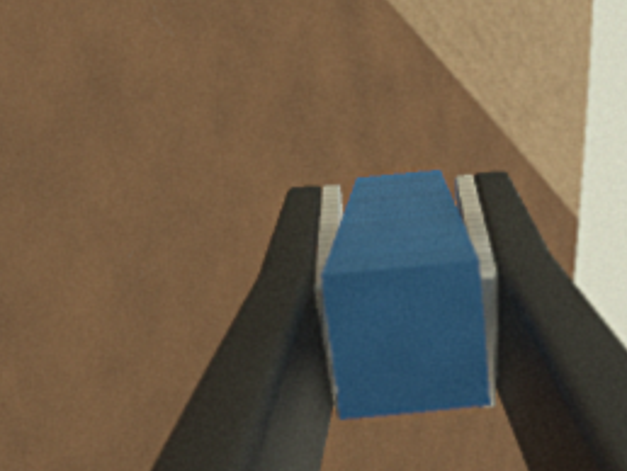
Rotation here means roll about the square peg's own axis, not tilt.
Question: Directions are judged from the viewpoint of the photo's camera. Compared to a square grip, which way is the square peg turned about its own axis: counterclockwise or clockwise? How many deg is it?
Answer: Counterclockwise, 1 degree
